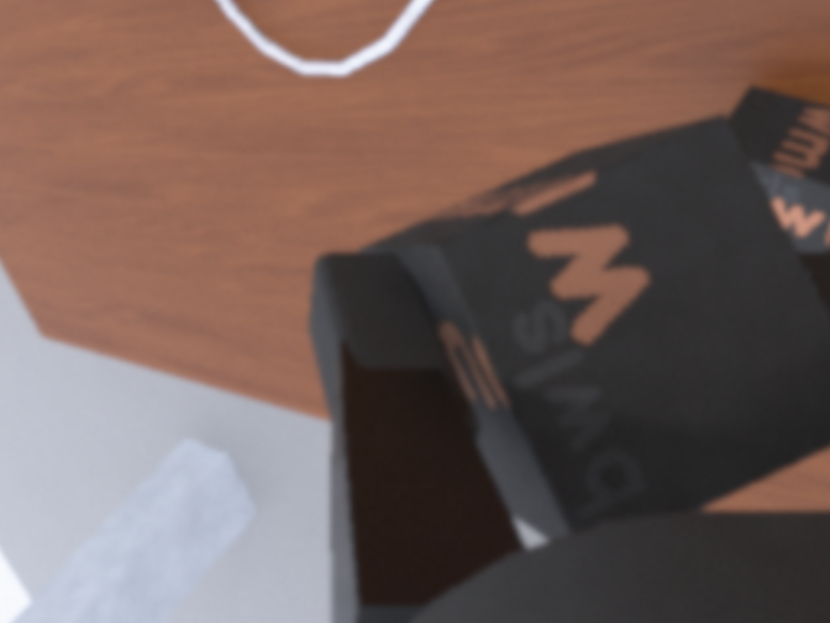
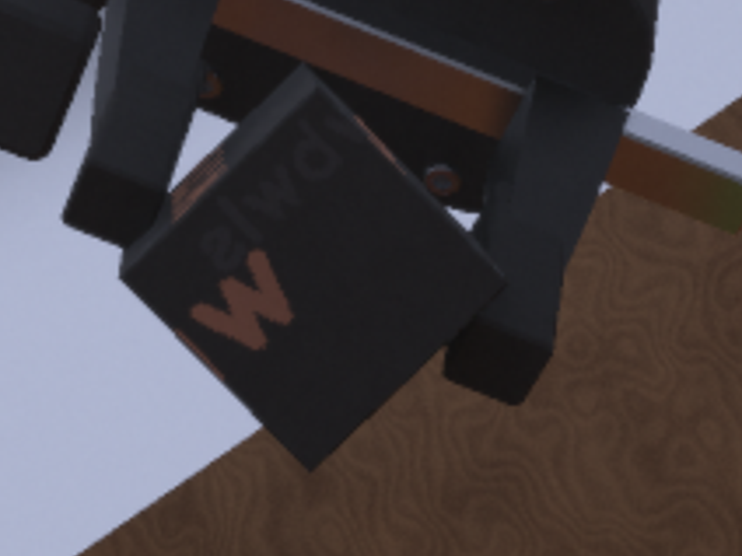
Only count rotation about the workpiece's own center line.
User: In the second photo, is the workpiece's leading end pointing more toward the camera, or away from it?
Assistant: toward
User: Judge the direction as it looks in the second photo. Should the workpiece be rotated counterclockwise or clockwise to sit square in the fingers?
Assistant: counterclockwise
